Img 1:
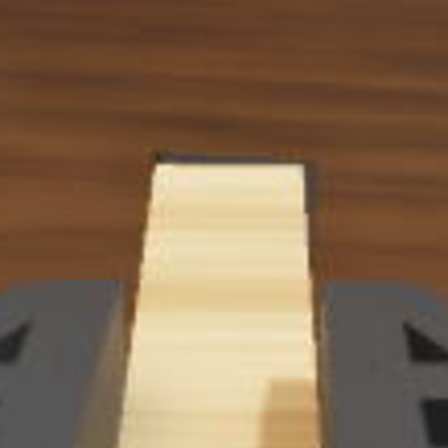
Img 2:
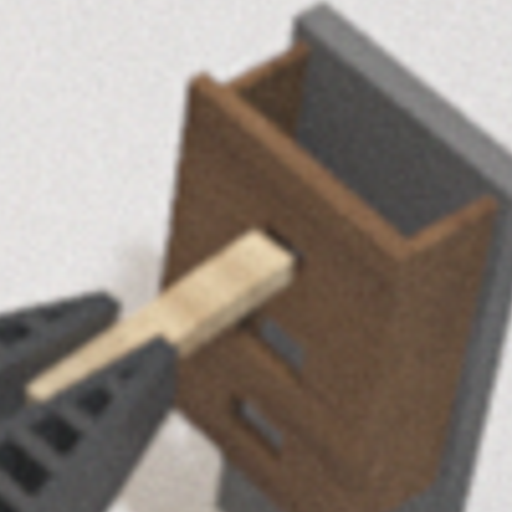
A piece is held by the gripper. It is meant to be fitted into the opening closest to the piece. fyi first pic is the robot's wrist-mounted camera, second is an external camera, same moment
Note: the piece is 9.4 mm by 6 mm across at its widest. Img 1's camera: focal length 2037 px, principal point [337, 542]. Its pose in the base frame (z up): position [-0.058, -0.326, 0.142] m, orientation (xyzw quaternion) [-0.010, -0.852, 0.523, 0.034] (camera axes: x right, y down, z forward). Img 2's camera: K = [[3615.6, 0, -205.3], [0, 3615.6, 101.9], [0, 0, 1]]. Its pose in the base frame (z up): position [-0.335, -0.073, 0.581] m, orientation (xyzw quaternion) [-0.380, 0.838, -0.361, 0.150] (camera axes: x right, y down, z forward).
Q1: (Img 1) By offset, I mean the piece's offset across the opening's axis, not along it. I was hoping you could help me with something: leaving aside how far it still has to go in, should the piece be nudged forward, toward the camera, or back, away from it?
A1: back
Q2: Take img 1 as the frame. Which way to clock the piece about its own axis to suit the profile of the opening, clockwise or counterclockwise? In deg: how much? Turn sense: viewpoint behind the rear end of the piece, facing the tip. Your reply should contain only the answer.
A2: Clockwise, 2°
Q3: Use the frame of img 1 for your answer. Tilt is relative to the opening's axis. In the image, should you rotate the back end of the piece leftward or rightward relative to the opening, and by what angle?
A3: Leftward, 5°
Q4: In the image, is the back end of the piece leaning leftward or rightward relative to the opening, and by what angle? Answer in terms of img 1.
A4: Rightward, 5°
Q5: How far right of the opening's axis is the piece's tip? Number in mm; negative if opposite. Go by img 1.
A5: 0
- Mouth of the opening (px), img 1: [234, 210]
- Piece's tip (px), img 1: [229, 210]
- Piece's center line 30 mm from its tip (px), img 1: [223, 403]
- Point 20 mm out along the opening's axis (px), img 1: [205, 315]
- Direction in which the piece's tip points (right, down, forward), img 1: [-0.04, -0.48, 0.88]
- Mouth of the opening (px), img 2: [284, 253]
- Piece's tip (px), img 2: [271, 256]
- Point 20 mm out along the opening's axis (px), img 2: [202, 299]
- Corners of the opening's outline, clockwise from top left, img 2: [267, 222], [306, 256], [301, 283], [262, 249]
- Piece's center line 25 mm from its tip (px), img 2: [175, 323]
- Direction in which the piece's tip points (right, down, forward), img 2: [0.75, -0.46, 0.47]
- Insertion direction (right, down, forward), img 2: [0.80, -0.40, 0.44]
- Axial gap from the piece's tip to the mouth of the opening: 3 mm
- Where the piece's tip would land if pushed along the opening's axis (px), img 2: [284, 248]
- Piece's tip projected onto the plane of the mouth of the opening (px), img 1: [233, 194]
